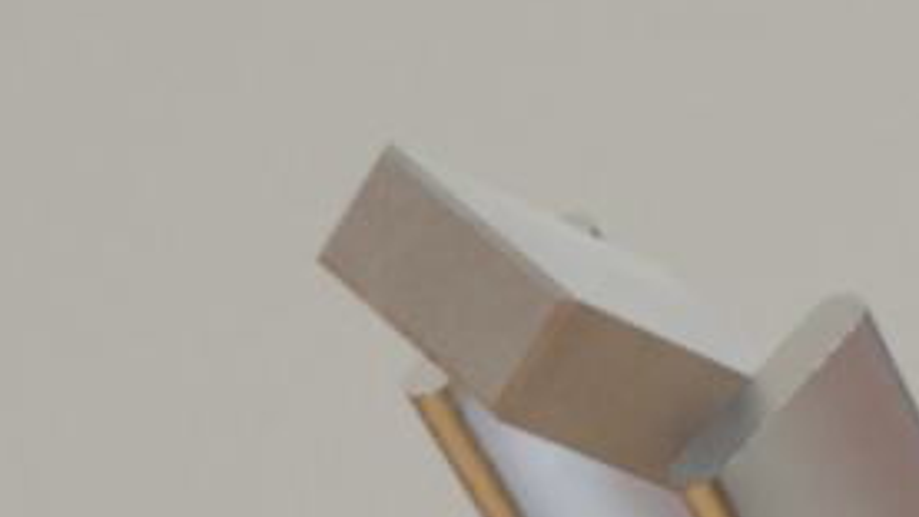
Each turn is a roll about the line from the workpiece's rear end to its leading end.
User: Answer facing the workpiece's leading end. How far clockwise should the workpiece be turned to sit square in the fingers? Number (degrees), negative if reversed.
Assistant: -17
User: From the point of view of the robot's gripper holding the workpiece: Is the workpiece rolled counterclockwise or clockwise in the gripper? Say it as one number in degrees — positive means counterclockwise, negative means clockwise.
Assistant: 17
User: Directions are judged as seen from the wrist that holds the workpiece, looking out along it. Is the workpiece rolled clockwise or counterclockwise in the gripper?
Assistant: counterclockwise
